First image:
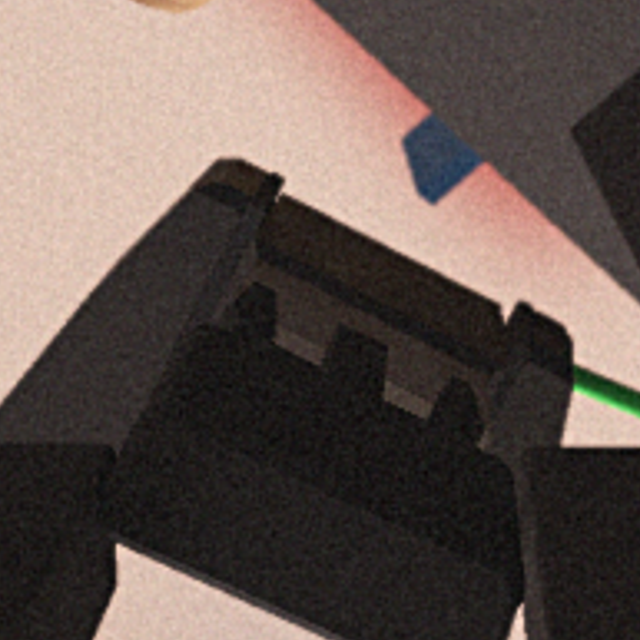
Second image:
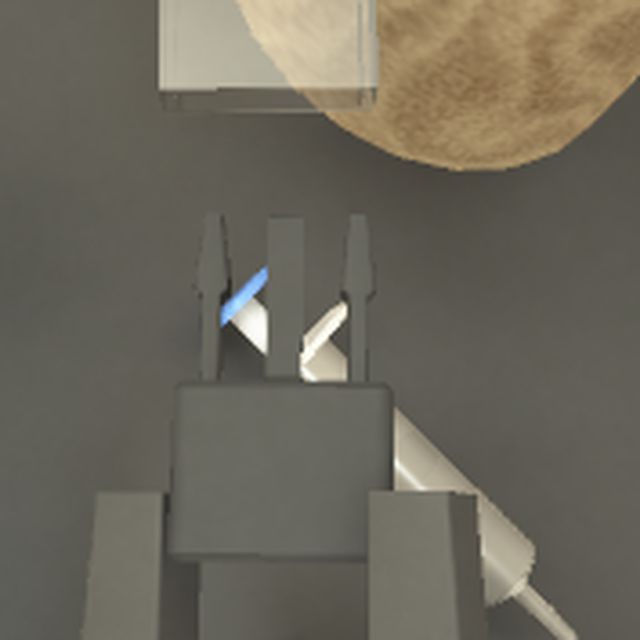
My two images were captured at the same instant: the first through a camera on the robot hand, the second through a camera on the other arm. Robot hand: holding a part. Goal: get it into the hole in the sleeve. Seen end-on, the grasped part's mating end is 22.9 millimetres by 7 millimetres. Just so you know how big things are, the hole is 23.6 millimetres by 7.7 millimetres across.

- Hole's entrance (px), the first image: (335, 420)
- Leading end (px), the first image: (346, 369)
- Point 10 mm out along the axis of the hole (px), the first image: (327, 451)
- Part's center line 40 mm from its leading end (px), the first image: (313, 544)
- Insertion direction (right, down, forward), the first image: [-0.04, -0.10, 0.99]
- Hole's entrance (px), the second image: (268, 100)
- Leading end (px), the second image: (286, 220)
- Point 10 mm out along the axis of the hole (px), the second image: (269, 178)
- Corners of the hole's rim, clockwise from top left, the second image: (172, 92), (364, 90), (360, 108), (177, 110)
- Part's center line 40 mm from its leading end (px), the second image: (281, 547)
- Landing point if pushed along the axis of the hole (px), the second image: (285, 118)
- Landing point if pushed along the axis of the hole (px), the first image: (355, 333)

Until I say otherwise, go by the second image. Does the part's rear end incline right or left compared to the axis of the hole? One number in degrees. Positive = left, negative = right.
+1.5

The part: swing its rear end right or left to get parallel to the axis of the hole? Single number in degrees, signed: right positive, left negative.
+1.5

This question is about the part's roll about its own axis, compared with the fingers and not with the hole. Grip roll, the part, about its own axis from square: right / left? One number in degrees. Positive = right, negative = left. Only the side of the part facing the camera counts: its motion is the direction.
+25.6

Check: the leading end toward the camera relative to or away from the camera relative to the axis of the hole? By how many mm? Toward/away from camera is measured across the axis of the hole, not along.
Away, 8 mm

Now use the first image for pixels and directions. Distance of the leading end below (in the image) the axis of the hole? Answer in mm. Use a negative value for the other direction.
-8

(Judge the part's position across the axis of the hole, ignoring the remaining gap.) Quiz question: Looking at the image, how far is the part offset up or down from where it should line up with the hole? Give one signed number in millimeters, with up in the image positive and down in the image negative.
+8 mm
